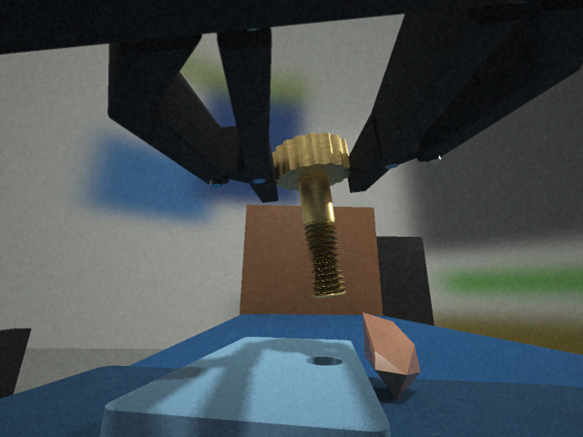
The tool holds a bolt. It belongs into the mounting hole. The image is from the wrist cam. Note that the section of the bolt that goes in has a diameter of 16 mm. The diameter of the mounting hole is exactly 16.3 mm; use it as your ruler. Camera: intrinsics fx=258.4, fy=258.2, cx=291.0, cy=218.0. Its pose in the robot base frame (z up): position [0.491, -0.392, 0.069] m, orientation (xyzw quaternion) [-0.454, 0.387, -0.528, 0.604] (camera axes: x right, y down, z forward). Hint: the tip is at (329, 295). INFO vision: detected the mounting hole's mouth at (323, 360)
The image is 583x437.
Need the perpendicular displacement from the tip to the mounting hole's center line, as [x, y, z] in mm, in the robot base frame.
[1.6, 3.2, 0.0]
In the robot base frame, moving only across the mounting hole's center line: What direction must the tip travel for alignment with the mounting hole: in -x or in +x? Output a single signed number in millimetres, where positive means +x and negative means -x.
2
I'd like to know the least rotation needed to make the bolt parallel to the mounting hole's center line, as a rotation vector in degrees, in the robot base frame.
[6, 7, 0]
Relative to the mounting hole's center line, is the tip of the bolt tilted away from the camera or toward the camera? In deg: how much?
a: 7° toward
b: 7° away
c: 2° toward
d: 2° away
b
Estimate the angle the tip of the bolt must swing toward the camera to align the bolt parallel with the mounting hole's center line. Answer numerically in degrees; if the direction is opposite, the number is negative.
7
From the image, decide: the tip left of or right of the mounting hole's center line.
Right
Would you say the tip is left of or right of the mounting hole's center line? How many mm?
3 mm right
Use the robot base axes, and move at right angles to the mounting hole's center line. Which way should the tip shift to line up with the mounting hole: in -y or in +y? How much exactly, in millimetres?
3 mm +y
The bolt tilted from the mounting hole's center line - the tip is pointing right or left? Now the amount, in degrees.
7° right
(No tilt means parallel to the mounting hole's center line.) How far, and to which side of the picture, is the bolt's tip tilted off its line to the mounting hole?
7° to the right
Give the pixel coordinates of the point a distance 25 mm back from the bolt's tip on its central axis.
(321, 241)
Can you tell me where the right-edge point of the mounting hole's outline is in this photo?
(342, 361)
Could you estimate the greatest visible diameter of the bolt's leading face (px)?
31
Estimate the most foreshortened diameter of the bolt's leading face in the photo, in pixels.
4
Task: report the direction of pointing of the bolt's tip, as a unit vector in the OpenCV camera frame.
[0.12, 0.98, -0.19]
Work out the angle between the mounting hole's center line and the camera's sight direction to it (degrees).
78
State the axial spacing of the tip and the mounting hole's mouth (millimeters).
28
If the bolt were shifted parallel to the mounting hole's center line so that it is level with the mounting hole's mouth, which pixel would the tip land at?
(331, 362)
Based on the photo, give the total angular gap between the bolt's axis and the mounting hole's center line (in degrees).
9
